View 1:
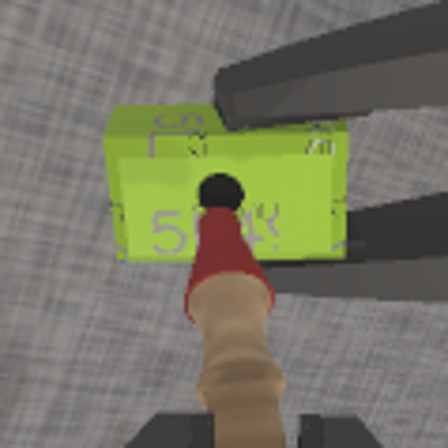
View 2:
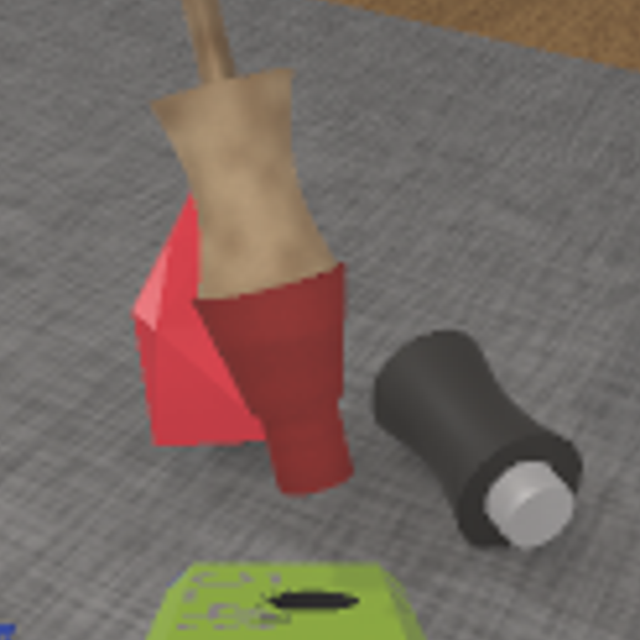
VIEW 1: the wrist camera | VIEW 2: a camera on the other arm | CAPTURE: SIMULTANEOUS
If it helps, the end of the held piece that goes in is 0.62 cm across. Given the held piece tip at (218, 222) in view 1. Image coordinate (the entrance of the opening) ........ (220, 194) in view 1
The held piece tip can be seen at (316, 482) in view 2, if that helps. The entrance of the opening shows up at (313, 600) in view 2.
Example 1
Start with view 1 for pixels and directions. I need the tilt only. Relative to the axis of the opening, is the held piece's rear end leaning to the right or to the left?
right
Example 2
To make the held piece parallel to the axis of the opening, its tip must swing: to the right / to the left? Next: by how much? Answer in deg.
right, 9 degrees
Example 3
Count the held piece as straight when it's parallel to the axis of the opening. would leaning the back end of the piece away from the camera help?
no
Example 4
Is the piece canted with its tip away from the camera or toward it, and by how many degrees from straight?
Tip toward the camera, 13°
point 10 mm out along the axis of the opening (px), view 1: (217, 224)
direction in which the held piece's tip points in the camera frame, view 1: [-0.12, -0.70, 0.71]
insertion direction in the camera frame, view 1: [0.01, -0.52, 0.86]
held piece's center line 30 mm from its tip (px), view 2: (224, 99)
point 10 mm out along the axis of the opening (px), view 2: (313, 477)
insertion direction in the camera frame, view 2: [0.00, 0.99, 0.11]
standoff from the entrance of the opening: 0.0096 m
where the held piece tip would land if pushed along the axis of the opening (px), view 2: (316, 601)
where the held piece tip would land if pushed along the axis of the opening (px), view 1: (221, 193)
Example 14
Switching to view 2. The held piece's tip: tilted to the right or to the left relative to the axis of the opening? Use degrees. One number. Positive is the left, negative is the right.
-13
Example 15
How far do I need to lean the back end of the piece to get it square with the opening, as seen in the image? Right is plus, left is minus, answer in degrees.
13°
